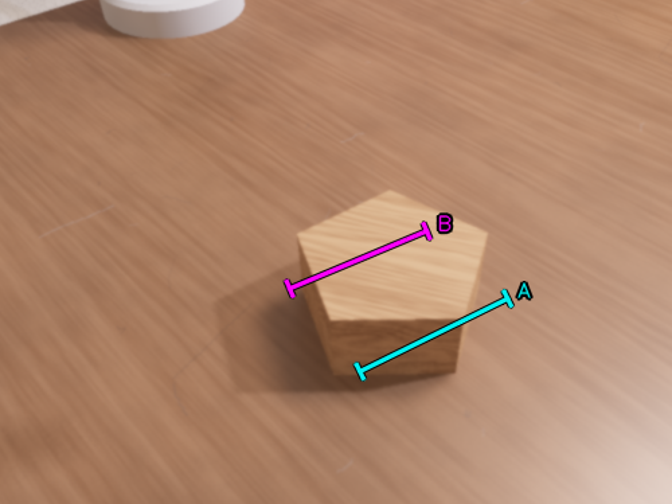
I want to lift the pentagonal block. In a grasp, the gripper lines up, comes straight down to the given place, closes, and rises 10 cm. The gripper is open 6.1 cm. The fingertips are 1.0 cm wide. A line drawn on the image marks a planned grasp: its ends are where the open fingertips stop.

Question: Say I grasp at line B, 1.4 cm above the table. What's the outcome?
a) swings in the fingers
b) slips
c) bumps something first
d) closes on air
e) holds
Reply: e
